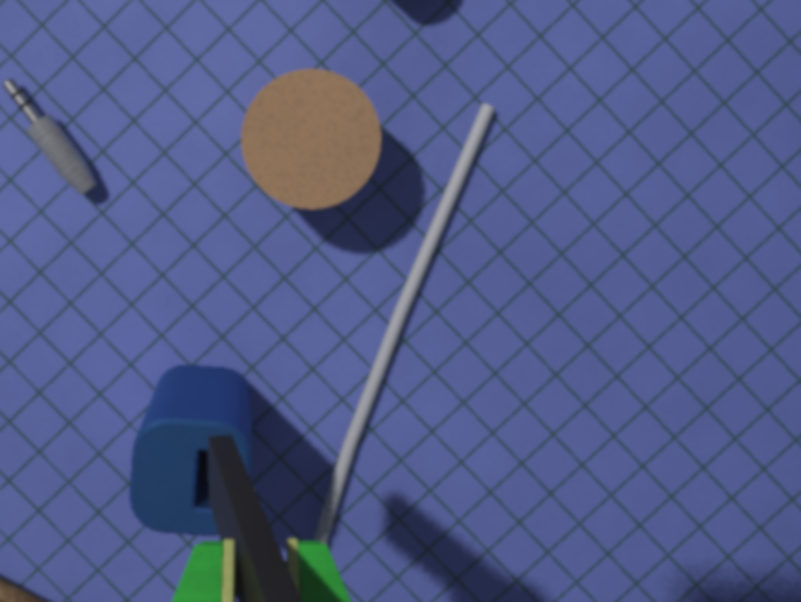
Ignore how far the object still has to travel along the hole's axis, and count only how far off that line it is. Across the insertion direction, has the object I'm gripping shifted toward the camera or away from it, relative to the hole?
It has shifted toward the camera.
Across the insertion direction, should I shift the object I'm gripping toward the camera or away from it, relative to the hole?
I should shift it away from the camera.
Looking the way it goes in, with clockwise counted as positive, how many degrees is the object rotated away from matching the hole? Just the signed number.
-5
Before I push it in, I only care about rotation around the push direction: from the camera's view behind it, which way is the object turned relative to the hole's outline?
Counterclockwise
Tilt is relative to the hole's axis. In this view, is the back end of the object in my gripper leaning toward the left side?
No
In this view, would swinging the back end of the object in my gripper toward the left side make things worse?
No
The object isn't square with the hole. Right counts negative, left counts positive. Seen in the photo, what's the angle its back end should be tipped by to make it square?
11°
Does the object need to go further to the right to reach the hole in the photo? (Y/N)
N
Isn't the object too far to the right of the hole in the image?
Yes
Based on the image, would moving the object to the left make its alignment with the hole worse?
No
